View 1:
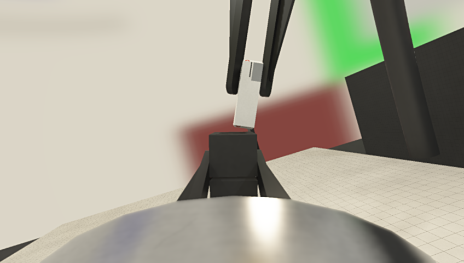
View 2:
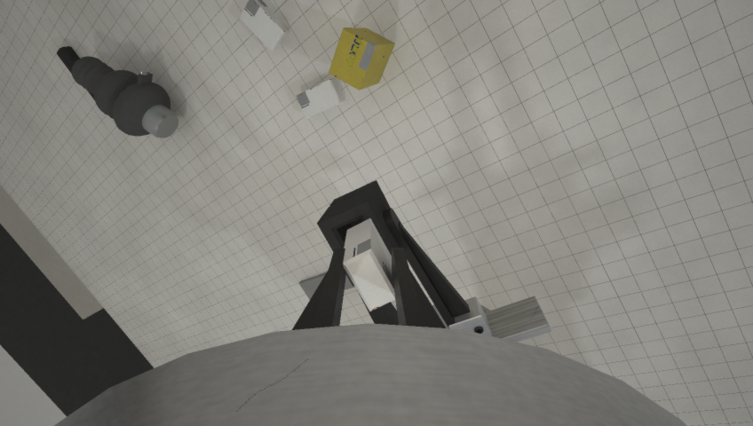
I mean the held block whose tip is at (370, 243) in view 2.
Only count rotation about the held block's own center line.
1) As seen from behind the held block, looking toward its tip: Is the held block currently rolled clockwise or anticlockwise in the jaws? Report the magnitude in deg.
28° anticlockwise

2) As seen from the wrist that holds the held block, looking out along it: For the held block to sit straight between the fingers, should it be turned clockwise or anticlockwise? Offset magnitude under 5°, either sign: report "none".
clockwise

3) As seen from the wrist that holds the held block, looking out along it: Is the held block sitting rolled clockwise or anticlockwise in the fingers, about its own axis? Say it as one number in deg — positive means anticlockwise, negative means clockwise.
28
